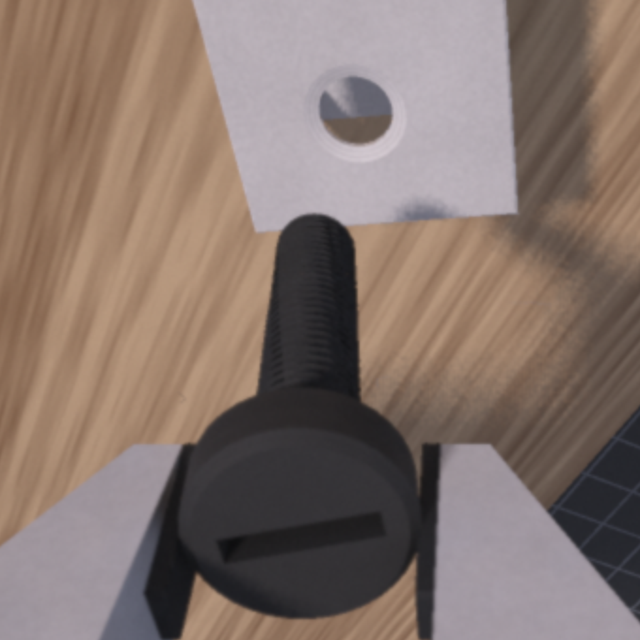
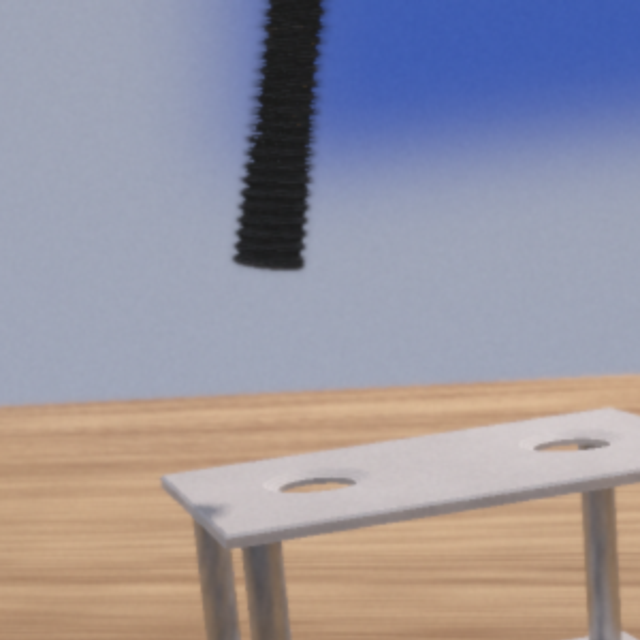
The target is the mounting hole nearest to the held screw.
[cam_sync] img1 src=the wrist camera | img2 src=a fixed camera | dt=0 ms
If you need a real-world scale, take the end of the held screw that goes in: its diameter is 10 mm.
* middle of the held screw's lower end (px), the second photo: (267, 265)
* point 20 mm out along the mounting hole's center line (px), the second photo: (302, 330)
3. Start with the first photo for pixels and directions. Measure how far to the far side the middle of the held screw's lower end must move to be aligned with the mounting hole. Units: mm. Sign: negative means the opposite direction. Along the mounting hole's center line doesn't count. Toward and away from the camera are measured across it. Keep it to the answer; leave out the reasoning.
-4
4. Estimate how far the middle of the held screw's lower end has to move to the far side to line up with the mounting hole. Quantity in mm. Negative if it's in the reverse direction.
-4
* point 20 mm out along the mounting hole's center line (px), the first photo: (343, 190)
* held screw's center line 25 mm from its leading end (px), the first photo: (311, 342)
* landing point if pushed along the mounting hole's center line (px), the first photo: (337, 136)
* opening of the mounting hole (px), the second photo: (316, 479)
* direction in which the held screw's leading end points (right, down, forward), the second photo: [-0.10, 0.95, 0.30]
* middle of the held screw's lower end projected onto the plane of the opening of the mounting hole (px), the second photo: (288, 478)
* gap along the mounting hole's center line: 29 mm
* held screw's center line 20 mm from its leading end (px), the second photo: (284, 107)
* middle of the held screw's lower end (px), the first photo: (316, 249)
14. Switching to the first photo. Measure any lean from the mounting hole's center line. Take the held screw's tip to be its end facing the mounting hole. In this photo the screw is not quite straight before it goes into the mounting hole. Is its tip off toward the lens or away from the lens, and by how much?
Away from the lens, 12.2°
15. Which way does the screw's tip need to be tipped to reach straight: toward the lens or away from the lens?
Toward the lens, by 12.2°.
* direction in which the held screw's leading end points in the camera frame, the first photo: [-0.10, -0.58, 0.81]
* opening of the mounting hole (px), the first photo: (355, 115)
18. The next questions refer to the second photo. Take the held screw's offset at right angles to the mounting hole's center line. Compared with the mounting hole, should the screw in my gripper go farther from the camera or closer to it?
It should go closer to the camera.
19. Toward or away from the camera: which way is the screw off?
Away from the camera
